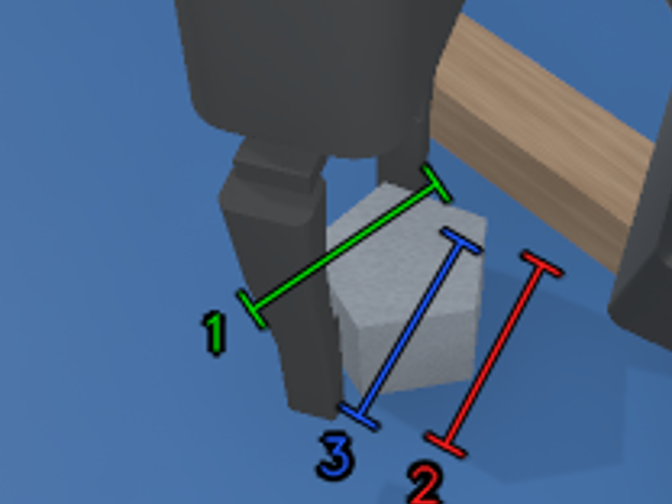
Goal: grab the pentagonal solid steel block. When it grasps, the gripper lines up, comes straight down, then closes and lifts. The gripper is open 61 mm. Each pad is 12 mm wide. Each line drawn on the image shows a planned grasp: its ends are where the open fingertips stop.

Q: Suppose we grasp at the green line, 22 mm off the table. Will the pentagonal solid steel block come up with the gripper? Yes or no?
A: Yes
